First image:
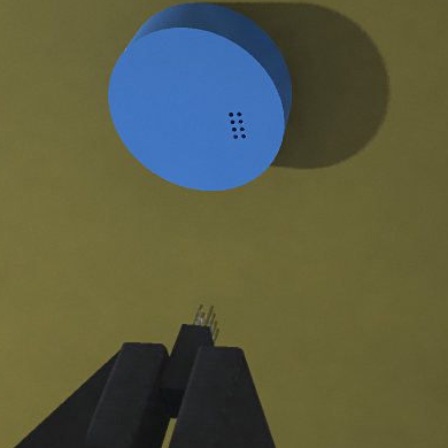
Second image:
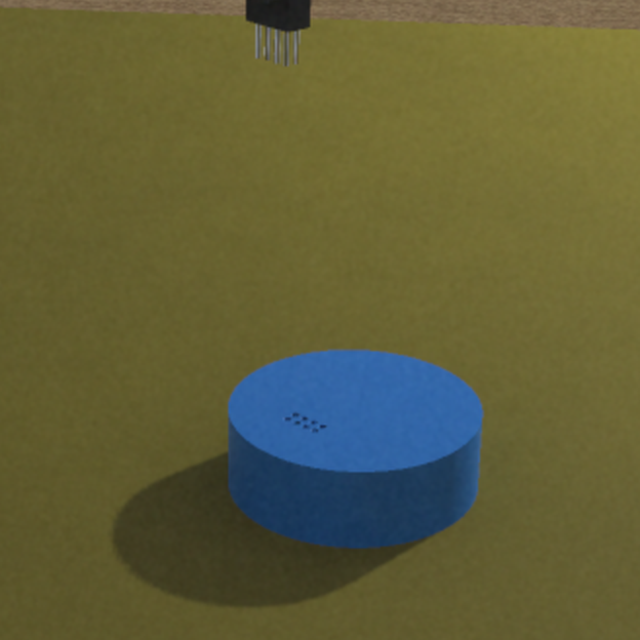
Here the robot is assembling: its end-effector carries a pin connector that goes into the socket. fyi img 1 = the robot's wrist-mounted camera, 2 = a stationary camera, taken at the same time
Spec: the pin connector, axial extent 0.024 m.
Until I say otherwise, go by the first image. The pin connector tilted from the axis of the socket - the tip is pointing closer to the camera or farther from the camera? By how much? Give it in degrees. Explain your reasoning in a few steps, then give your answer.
If it were straight, the pin connector would be seen about 48° from end-on
It's seen about 51° from end-on
Its back end leans 51 - 48 = 3° farther from the camera, so its tip points closer to the camera
Final answer: Closer, 3 degrees
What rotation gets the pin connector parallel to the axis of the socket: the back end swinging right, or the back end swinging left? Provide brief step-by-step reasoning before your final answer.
Tip at [209, 317]
20 mm back along its center line: [184, 388]
If it were straight, that would be at [188, 387]
The difference has a component of 3.5 px left
At about 4.91 px/mm, that's 3.5 / 4.91 = 0.7 mm
Its back end leans asin(0.7 / 20) = 2° that way, so its tip points right
Final answer: Right
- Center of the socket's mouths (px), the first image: [237, 125]
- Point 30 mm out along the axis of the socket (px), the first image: [217, 180]
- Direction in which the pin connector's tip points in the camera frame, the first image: [0.17, -0.72, 0.67]
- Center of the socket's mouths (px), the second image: [305, 422]
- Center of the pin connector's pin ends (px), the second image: [276, 60]
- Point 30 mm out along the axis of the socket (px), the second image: [307, 295]
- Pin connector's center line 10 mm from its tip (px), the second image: [278, 9]
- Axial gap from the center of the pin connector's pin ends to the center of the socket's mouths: 82.6 mm
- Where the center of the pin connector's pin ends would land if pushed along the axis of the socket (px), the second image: [272, 435]
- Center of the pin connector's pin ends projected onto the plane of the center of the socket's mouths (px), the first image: [266, 128]
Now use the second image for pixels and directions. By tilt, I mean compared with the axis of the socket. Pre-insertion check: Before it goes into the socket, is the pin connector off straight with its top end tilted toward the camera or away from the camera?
Its top end is tilted 4° away from the camera.
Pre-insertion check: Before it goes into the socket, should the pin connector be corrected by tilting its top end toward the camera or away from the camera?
Its top end should be tilted 4° toward the camera.
